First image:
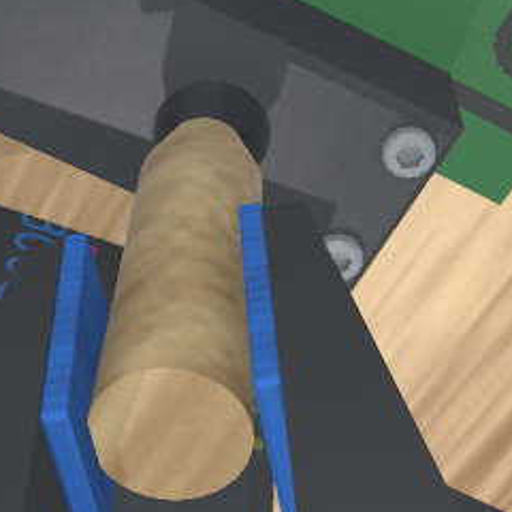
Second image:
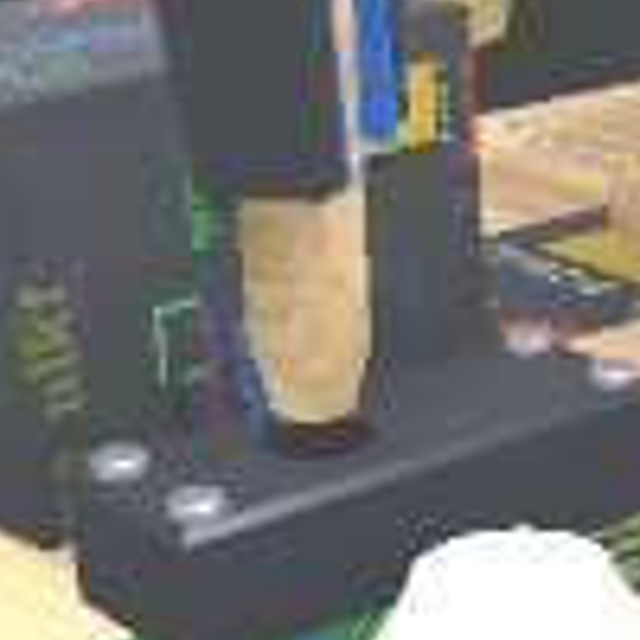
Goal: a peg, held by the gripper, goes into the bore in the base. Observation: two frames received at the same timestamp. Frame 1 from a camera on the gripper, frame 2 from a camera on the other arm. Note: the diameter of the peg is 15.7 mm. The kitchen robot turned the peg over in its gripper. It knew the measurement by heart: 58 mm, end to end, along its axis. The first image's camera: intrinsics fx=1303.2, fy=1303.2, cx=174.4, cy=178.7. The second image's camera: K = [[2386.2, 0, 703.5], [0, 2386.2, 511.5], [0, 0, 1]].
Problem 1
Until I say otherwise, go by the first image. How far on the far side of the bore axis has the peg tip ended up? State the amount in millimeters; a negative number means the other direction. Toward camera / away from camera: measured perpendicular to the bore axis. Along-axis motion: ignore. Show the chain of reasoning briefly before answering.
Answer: The first image: tip at [204, 152], bore at [211, 133]
The second image: tip at [314, 407], bore at [318, 437]
Let g be the gap along the axis, d the offset away from the first image's camera, and s the offset to the right in the first image
s ≈ -0.7 mm
In the first image it looks 2.6 mm out along the axis: 0.47 g + 0.88 d = 2.6
In the second image it looks 4.0 mm out along the axis: 0.93 g + 0.22 d - 0.29 s = 4.0
Solving: g = 3.9 mm, d = 0.9 mm
Answer: 0.9
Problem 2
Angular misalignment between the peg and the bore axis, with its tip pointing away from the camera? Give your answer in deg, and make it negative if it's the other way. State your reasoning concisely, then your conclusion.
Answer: If it were straight, the peg would be seen about 29° from end-on
It's seen about 28° from end-on
Its back end leans 29 - 28 = 1° nearer to the camera, so its tip points further from the camera
Answer: 1
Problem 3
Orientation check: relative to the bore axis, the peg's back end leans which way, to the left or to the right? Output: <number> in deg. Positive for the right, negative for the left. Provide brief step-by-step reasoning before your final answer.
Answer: Tip at [204, 152]
50 mm back along its center line: [176, 384]
If it were straight, that would be at [180, 396]
The difference has a component of 5.1 px to the left
At about 10.08 px/mm, that's 5.1 / 10.08 = 0.5 mm
Its back end leans asin(0.5 / 50) = 1° that way, so its tip points to the right
Answer: -1
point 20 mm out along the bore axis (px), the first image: [204, 211]
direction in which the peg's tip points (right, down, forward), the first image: [0.08, -0.48, 0.88]
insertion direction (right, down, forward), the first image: [0.07, -0.50, 0.86]
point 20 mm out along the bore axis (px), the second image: [305, 293]
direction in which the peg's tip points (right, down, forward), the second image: [-0.01, 0.92, 0.40]
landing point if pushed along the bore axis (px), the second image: [316, 435]
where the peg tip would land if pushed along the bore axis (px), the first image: [206, 138]
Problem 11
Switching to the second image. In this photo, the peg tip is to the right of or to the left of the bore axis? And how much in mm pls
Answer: left, 0.3 mm
